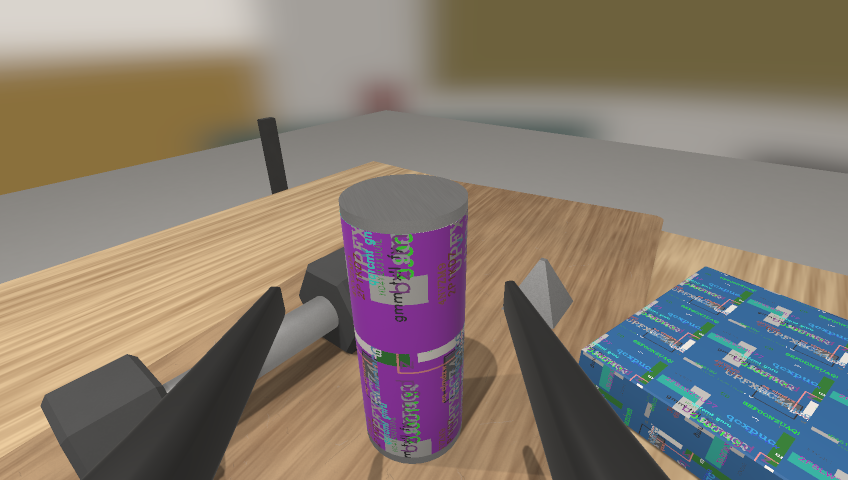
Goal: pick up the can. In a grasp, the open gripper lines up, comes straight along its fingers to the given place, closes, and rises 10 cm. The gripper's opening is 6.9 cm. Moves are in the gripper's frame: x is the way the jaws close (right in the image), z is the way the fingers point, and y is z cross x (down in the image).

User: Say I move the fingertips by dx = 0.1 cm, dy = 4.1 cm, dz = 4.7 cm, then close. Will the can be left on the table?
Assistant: No

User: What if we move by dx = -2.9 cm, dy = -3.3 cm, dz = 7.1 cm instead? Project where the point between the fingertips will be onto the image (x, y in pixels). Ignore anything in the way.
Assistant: (330, 138)

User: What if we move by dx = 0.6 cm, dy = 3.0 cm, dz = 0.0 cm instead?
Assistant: (415, 367)

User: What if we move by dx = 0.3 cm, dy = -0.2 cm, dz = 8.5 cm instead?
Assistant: (409, 194)

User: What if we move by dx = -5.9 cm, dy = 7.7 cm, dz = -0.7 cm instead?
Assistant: (249, 477)

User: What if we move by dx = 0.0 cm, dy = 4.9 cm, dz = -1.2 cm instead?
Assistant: (399, 436)

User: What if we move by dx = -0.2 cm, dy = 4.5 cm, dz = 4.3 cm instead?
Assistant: (400, 323)

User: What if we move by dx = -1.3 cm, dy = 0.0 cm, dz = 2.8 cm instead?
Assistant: (361, 254)

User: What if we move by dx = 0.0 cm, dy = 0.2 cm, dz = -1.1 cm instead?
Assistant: (391, 322)
